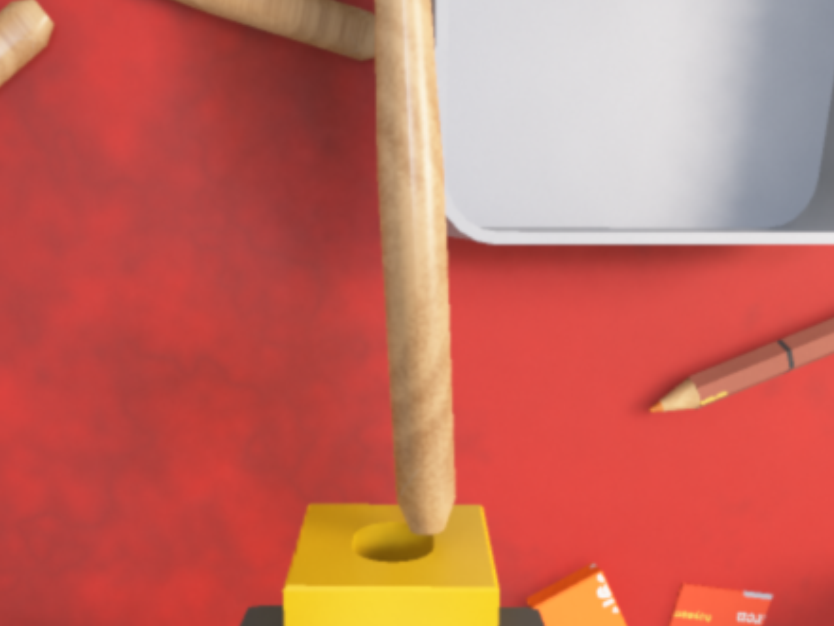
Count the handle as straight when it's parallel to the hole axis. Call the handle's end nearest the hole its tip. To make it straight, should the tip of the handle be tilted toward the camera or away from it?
The tip should be tilted 3° away from the camera.

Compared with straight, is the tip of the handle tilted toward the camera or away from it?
The tip is tilted 3° toward the camera.

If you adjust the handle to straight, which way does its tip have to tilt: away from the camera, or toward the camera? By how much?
Away from the camera, 3 degrees

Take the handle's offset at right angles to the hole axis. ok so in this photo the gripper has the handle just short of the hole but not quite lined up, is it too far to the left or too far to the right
too far to the right

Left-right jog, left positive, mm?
4.1 mm

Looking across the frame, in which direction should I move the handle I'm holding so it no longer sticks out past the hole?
To the left.

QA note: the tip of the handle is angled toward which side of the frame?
Right

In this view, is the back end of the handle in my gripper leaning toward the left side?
Yes

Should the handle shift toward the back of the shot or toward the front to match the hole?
Toward the front

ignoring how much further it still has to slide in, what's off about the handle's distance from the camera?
it's too far
